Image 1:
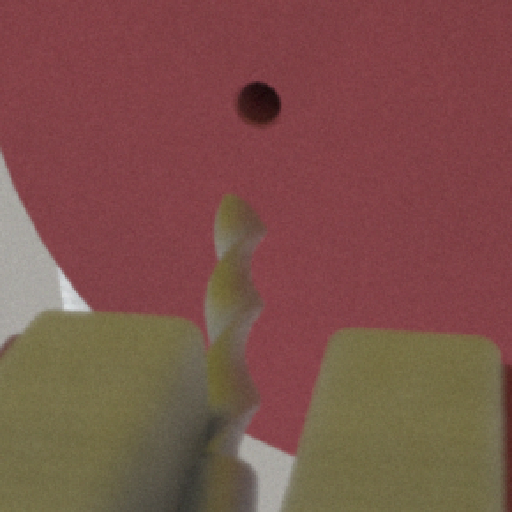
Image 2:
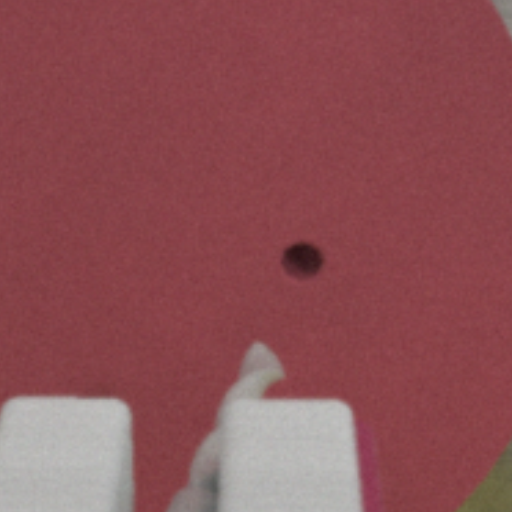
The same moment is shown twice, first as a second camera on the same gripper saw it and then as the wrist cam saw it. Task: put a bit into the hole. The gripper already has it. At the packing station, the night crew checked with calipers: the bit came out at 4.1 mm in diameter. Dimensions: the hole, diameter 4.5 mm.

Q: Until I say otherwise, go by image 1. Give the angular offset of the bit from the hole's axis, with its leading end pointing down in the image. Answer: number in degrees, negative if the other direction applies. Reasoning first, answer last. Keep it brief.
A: Leading end at (242, 212)
30 mm back along its center line: (221, 474)
If it were straight, that would be at (119, 431)
The difference has a component of 48.0 px down in the image
At about 14.69 px/mm, that's 48.0 / 14.69 = 3.3 mm
Its tail end leans asin(3.3 / 30) = 6° that way, so its leading end points up in the image
=> -6
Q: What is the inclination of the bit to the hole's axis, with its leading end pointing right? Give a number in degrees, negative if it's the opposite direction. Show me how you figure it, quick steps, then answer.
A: Leading end at (242, 212)
30 mm back along its center line: (221, 474)
If it were straight, that would be at (119, 431)
The difference has a component of 90.7 px right
At about 17.83 px/mm, that's 90.7 / 17.83 = 5.1 mm
Its tail end leans asin(5.1 / 30) = 10° that way, so its leading end points left
=> -10
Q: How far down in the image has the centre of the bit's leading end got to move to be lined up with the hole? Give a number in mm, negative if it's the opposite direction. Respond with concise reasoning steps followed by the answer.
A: Leading end at (242, 212), hole at (258, 104)
Gap along the axis ≈ 24.7 mm
Pushed straight in, it lands at (295, 117)
Its miss has a component of 13.3 px down in the image
Scale that way ≈ 9.43 px/mm
Offset = 13.3 / 9.43 = 1.4 mm
=> -1.4
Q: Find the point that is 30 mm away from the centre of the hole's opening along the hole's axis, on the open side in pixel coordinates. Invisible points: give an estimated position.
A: (176, 222)
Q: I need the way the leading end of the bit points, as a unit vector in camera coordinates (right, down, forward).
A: [-0.13, -0.57, 0.81]
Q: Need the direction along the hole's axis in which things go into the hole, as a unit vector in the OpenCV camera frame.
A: [0.05, -0.48, 0.88]
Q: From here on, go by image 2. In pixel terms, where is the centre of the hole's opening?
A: (301, 263)
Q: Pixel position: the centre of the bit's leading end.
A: (267, 360)
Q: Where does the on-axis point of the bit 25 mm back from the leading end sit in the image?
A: (212, 478)
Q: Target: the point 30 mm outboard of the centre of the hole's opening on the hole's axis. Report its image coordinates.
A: (308, 400)
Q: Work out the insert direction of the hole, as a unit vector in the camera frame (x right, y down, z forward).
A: [0.01, -0.42, 0.91]
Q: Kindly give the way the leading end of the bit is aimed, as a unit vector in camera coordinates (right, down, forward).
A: [0.18, -0.32, 0.93]
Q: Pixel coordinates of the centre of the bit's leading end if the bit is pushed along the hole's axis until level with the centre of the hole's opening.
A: (267, 253)
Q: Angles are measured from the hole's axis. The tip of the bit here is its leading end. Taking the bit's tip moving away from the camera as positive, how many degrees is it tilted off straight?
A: 6°
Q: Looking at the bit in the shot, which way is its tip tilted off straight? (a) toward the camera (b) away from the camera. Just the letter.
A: b
